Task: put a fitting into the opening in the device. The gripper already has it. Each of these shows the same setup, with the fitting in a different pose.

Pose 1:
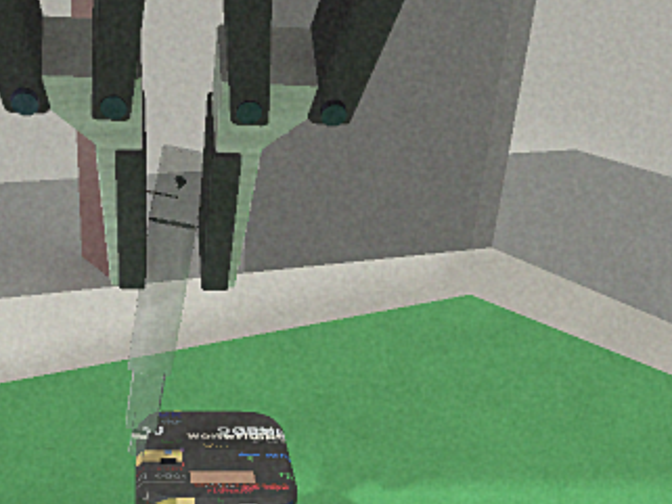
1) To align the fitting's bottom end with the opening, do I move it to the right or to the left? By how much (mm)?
7.9 mm right

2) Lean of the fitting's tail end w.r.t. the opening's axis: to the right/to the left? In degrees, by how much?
9 degrees right

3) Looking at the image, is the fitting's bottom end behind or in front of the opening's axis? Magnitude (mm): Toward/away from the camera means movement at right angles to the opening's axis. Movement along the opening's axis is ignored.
3.1 mm in front

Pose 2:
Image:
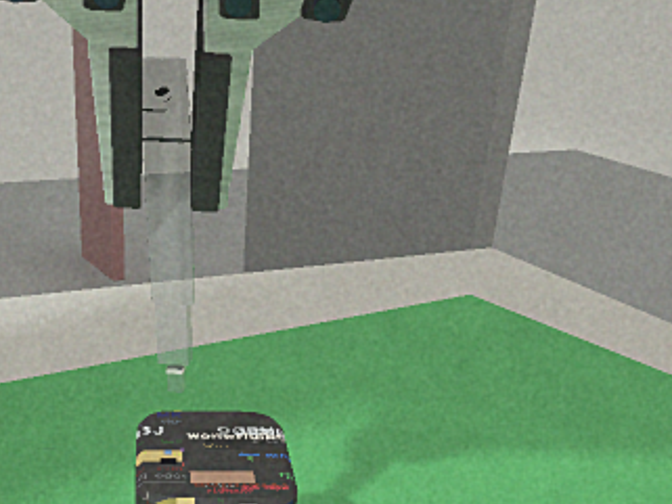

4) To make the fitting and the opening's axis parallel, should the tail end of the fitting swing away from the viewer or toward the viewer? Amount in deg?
1 degree away

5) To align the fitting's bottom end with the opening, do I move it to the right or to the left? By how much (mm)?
1.9 mm left

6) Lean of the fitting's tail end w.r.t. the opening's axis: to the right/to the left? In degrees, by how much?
3 degrees left

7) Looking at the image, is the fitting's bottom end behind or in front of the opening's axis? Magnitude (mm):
0.8 mm in front

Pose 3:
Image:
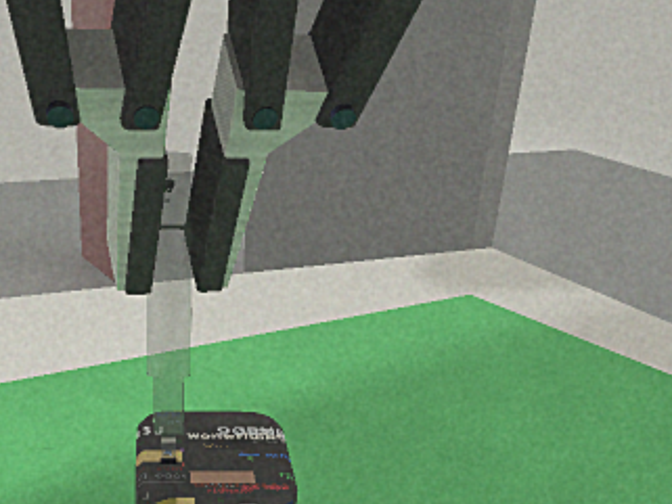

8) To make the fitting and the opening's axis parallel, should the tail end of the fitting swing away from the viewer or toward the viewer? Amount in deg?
0 degrees

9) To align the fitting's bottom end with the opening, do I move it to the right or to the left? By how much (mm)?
0.0 mm

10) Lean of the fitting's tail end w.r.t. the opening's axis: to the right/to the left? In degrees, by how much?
0 degrees

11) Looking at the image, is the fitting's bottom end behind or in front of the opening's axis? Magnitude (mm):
0.1 mm in front

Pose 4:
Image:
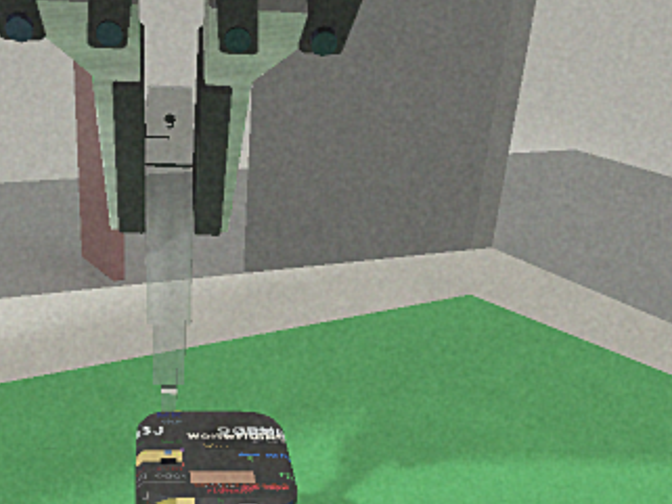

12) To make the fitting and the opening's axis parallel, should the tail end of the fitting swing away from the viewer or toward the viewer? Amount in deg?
0 degrees

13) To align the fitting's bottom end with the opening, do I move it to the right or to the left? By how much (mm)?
0.0 mm

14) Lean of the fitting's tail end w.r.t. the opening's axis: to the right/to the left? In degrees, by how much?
0 degrees

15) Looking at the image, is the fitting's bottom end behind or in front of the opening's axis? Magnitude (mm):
0.0 mm

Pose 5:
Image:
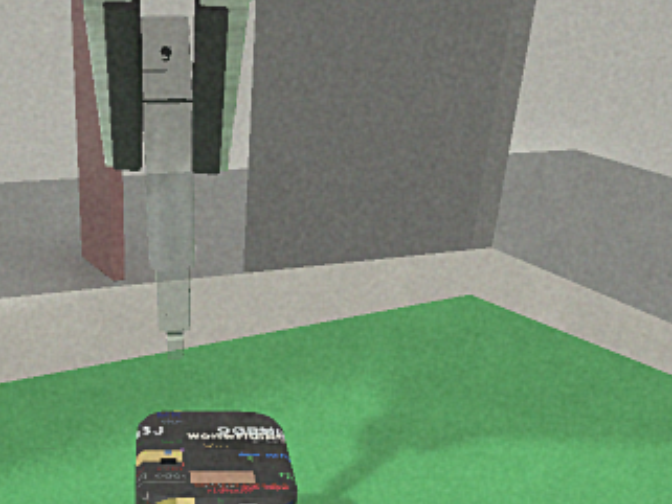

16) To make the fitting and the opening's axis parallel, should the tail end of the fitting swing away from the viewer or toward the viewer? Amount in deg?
3 degrees away

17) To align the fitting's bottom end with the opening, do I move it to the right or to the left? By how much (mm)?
1.5 mm left

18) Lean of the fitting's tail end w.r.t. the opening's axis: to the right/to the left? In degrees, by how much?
2 degrees left

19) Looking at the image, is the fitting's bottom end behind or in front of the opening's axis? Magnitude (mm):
2.1 mm behind

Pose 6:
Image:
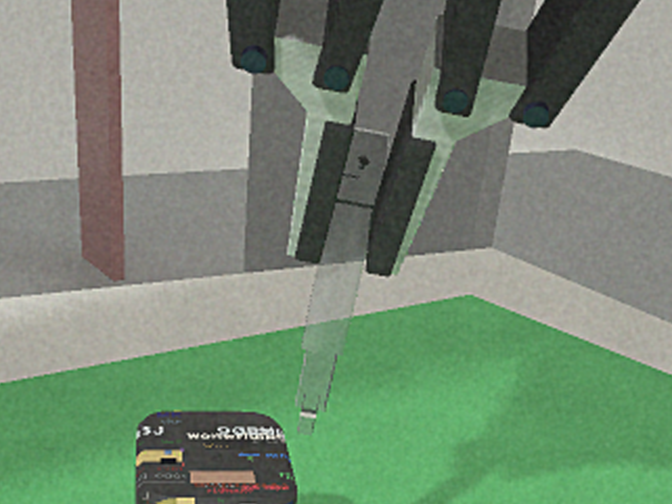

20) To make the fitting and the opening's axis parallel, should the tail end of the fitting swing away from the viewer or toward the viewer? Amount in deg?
0 degrees

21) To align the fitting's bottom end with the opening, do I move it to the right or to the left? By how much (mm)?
33.6 mm left

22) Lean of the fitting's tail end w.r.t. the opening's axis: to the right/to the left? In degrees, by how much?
7 degrees right

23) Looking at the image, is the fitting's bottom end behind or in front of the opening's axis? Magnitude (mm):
5.2 mm behind

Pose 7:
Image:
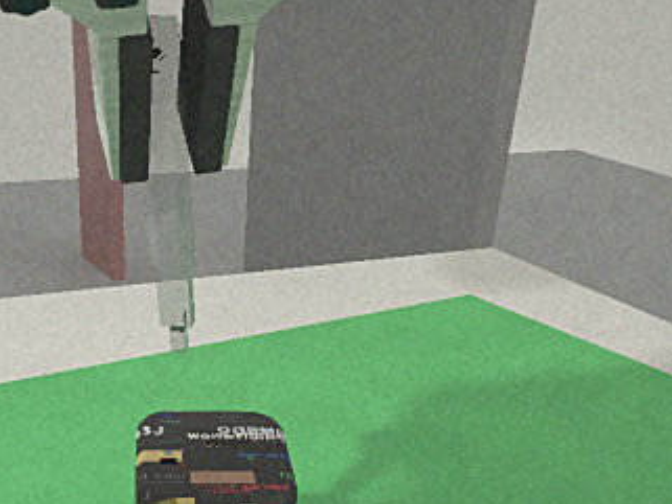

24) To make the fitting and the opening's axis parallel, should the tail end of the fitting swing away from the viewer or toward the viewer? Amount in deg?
10 degrees away

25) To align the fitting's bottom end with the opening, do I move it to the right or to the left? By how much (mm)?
2.6 mm left

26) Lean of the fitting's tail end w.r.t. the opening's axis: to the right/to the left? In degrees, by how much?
5 degrees left

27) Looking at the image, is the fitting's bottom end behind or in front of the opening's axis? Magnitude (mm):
1.9 mm behind

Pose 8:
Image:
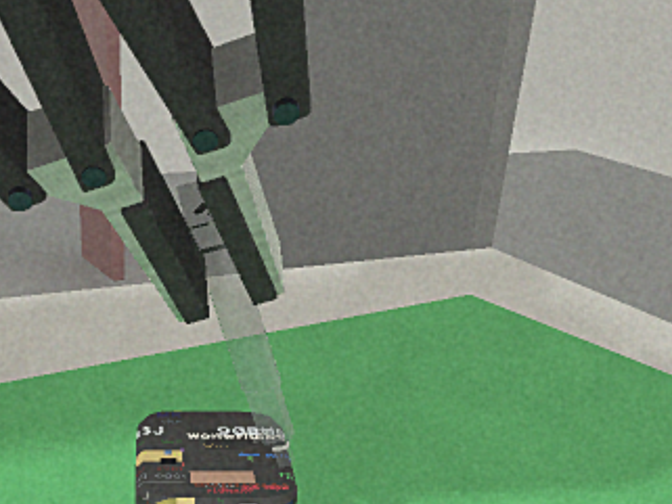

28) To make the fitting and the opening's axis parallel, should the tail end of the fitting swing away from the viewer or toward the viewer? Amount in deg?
1 degree away

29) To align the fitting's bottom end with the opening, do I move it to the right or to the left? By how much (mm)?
29.5 mm left

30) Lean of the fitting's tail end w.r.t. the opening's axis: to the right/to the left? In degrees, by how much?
20 degrees left

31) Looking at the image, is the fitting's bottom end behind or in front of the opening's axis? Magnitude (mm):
0.3 mm in front
